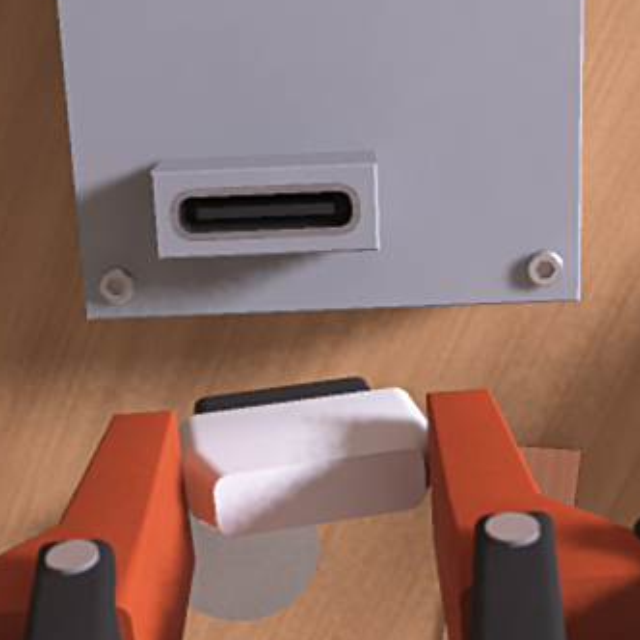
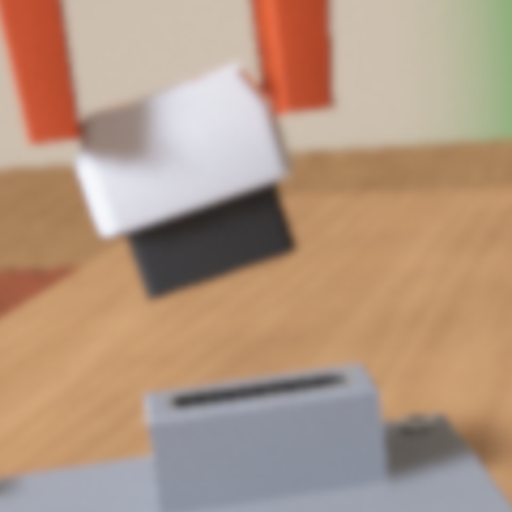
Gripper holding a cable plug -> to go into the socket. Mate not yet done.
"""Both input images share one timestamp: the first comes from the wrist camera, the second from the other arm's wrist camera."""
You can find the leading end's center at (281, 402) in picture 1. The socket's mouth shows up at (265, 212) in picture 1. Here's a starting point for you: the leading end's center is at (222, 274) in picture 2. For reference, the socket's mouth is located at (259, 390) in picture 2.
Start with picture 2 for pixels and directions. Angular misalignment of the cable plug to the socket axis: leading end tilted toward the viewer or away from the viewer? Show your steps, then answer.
If it were straight, the cable plug would be seen about 76° from end-on
It's seen about 78° from end-on
Its tail end leans 78 - 76 = 2° away from the viewer, so its leading end points toward the viewer
Answer: toward
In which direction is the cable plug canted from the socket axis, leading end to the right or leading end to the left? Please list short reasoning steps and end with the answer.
Leading end at (222, 274)
20 mm back along its center line: (180, 146)
If it were straight, that would be at (207, 141)
The difference has a component of 27.5 px to the left
At about 6.89 px/mm, that's 27.5 / 6.89 = 4.0 mm
Its tail end leans asin(4.0 / 20) = 12° that way, so its leading end points to the right
Answer: right
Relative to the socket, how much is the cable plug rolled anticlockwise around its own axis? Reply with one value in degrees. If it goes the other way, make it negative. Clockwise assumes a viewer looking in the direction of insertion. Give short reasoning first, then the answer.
Across its leading end, its midline runs from (147, 299) to (297, 248)
Matched to the socket, that would run from (147, 299) to (297, 249)
So it's rolled about 2° anticlockwise
Answer: 2
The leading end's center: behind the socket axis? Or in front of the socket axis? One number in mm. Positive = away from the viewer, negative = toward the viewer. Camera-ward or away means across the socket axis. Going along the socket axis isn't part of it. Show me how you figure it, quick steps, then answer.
Leading end at (222, 274), socket at (259, 390)
Gap along the axis ≈ 11.0 mm
Pushed straight in, it lands at (230, 344)
Its miss has a component of 49.5 px away from the viewer
Scale that way ≈ 2.1 px/mm
Offset = 49.5 / 2.1 = 23.6 mm
Answer: 23.6
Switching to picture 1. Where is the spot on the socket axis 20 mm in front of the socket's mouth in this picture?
(256, 241)
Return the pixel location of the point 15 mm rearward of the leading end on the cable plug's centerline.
(301, 446)
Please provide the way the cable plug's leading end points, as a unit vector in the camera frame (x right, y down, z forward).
[-0.16, -0.29, 0.94]
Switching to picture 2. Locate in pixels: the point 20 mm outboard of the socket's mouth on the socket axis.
(243, 248)
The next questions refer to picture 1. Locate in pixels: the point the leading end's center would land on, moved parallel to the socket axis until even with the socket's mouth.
(284, 377)
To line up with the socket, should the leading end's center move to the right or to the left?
left
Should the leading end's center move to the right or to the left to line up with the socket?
left
